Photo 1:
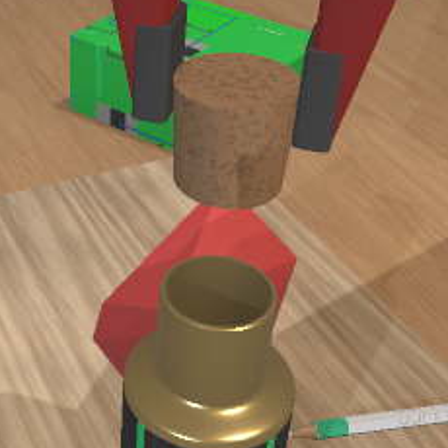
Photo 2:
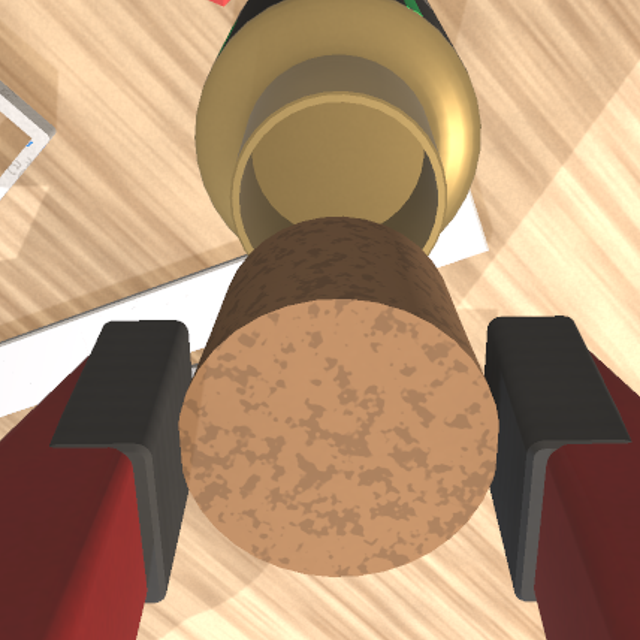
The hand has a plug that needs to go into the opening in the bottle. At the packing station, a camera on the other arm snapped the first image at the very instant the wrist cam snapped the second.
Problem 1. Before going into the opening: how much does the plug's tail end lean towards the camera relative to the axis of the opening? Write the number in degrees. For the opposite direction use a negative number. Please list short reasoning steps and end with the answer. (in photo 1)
If it were straight, the plug would be seen about 57° from end-on
It's seen about 57° from end-on
Its tail end leans 57 - 57 = 0°
So: 0
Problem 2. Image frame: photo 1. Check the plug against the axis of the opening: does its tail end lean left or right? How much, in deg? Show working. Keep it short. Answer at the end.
Leading end at (227, 178)
20 mm back along its center line: (234, 109)
If it were straight, that would be at (234, 109)
The difference has a component of 0.0 px left
At about 4.15 px/mm, that's 0.0 / 4.15 = 0.0 mm
Its tail end leans asin(0.0 / 20) = 0° that way
So: 0 degrees
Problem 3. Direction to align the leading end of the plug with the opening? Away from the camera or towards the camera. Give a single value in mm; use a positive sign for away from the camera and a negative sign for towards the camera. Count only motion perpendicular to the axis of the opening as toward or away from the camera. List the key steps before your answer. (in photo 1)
Photo 1: leading end at (227, 178), opening at (218, 290)
Photo 2: leading end at (337, 327), opening at (338, 202)
Let g be the gap along the axis, d the offset away from photo 1's camera, and s the offset to the right in photo 1
s ≈ -0.8 mm
In photo 1 it looks 28.5 mm out along the axis: 0.77 g + 0.64 d = 28.5
In photo 2 it looks 14.7 mm out along the axis: 0.3 g - 0.94 d - 0.15 s = 14.7
Solving: g = 39.4 mm, d = -2.9 mm
So: +2.9
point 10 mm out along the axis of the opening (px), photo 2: (338, 224)
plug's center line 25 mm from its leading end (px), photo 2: (338, 432)
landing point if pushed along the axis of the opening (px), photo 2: (336, 221)
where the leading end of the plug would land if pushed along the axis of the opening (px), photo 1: (214, 296)
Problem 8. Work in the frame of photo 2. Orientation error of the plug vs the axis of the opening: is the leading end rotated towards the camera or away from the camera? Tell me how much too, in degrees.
0 degrees
